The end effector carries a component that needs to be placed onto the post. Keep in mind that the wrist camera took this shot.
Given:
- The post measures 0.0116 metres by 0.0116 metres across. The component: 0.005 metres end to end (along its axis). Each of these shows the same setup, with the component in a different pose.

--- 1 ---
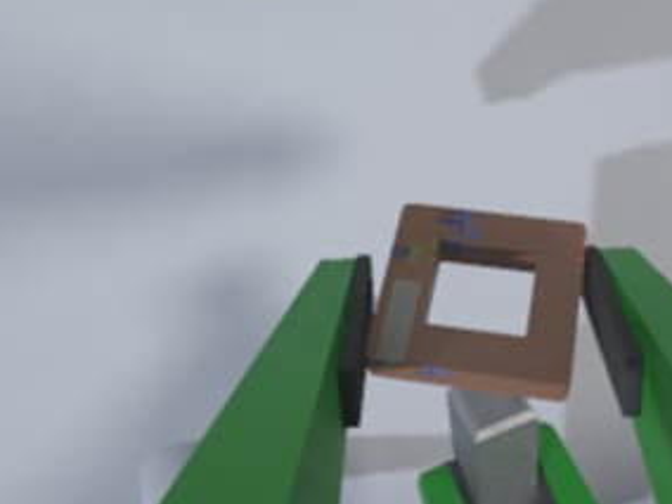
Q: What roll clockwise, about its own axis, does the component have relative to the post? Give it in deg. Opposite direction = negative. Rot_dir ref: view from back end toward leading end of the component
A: 34.4

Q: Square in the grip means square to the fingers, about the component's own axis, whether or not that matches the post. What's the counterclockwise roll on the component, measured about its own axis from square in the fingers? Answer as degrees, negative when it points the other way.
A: -11.8

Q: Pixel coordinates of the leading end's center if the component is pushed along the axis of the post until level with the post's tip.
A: x=486, y=394

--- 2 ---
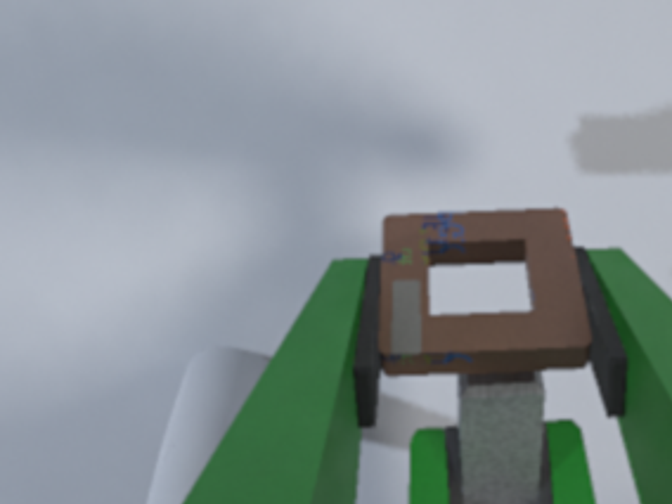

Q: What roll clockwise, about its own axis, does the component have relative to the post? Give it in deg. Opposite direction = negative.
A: 1.6

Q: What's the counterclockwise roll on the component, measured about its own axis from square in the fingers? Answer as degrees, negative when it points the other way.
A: 0.0

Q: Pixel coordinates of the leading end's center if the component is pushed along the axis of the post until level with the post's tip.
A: x=479, y=300

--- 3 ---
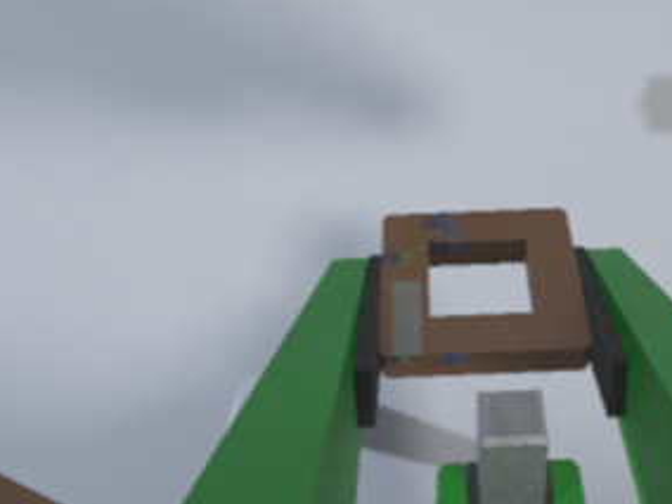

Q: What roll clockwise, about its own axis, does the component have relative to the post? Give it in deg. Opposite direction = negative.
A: 0.0

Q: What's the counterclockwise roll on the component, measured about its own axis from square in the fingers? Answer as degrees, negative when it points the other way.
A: 0.0

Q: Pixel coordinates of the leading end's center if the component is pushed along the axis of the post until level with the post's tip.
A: x=479, y=418
